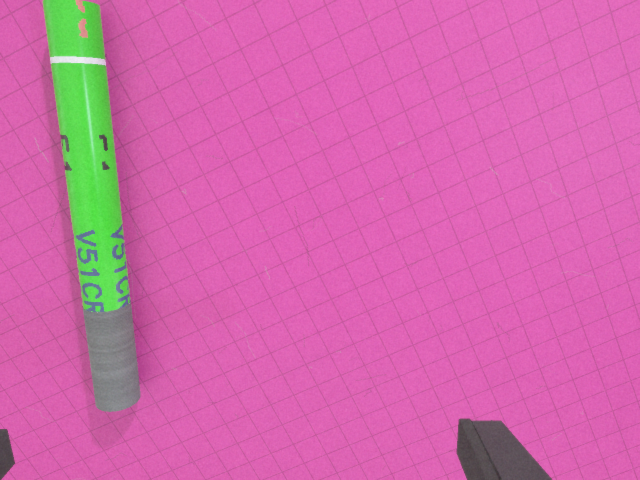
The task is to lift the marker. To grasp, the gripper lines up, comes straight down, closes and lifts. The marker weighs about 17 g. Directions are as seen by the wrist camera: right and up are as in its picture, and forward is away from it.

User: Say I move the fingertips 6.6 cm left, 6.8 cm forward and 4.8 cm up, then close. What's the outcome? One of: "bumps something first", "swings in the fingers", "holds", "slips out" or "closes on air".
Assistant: holds

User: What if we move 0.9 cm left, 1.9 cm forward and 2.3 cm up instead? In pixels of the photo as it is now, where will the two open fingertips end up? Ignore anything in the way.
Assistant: [24, 321] and [399, 312]

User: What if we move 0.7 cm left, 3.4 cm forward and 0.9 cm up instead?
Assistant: [66, 362] and [399, 354]

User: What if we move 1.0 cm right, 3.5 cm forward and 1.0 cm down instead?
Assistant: [126, 427] and [455, 420]
